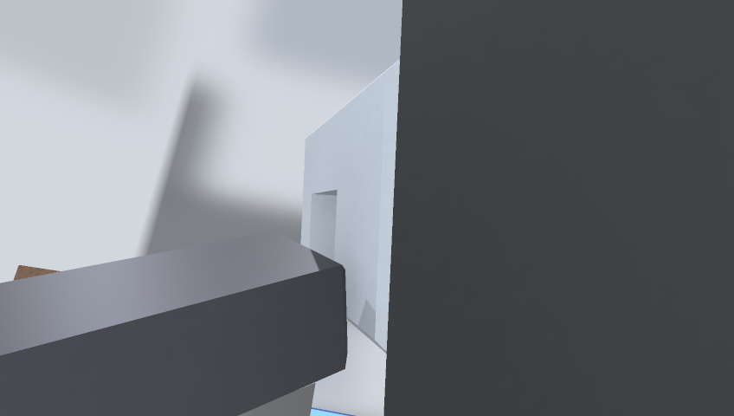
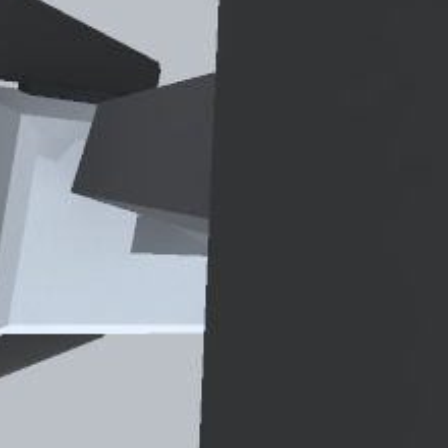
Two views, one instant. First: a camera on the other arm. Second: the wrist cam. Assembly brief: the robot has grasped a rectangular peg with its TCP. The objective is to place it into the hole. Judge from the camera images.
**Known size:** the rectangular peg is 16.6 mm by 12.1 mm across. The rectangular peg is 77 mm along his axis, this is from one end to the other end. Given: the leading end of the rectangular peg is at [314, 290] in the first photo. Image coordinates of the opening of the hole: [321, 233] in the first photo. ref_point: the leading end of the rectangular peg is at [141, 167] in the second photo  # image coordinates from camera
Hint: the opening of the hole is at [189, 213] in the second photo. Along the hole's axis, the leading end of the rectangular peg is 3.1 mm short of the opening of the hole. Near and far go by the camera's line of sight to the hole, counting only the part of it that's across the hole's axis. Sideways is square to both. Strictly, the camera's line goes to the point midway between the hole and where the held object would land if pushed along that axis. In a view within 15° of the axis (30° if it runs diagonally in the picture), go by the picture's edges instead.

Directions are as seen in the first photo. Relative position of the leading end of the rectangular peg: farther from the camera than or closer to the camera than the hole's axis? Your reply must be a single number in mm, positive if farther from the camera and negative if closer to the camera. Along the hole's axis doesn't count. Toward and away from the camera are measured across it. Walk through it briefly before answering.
The first photo: tip at [314, 290], hole at [321, 233]
The second photo: tip at [141, 167], hole at [189, 213]
Let g be the gap along the axis, d the offset away from the first photo's camera, and s the offset downward in the first photo
s ≈ 7.7 mm
In the first photo it looks 0.6 mm out along the axis: 0.98 g + 0.22 d - 0.01 s = 0.6
In the second photo it looks -8.5 mm out along the axis: 0.58 g + 0.73 d - 0.35 s = -8.5
Solving: g = 3.0 mm, d = -10.3 mm
Answer: -10.3
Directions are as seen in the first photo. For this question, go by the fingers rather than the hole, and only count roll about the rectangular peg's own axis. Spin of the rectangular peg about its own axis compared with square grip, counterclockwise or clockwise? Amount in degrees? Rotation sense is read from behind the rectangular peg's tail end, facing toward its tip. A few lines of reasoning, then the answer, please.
Across its tip, its midline runs from [312, 253] to [316, 326]
Square in the fingers, that would run from [307, 251] to [321, 329]
So it's rolled about 15° clockwise
Answer: Clockwise, 15 degrees
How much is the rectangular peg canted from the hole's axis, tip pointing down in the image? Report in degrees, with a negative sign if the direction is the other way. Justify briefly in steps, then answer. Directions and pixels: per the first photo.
Tip at [314, 290]
20 mm back along its center line: [133, 343]
If it were straight, that would be at [132, 293]
The difference has a component of 43.8 px down in the image
At about 10.01 px/mm, that's 43.8 / 10.01 = 4.4 mm
Its tail end leans asin(4.4 / 20) = 13° that way, so its tip points up in the image
Answer: -13
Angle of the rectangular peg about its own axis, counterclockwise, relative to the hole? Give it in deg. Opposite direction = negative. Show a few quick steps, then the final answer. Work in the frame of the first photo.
Across its tip, its midline runs from [312, 253] to [316, 326]
Matched to the hole, that would run from [308, 251] to [319, 329]
So it's rolled about 11° clockwise
Answer: -11
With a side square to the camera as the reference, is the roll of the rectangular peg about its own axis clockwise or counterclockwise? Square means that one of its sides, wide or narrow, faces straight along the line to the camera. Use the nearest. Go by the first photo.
Clockwise
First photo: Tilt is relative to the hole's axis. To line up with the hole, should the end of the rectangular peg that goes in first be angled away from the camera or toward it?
toward
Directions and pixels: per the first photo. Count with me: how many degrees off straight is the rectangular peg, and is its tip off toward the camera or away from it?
16 degrees, away from the camera.
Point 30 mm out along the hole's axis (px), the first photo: [91, 227]
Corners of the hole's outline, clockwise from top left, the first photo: [311, 194], [337, 189], [333, 284], [308, 267]
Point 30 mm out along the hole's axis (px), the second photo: [321, 281]
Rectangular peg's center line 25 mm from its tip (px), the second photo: [195, 169]
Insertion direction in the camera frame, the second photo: [-0.50, -0.26, 0.82]
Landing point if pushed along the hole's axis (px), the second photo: [130, 161]
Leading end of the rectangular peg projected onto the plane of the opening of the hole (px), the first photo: [338, 290]
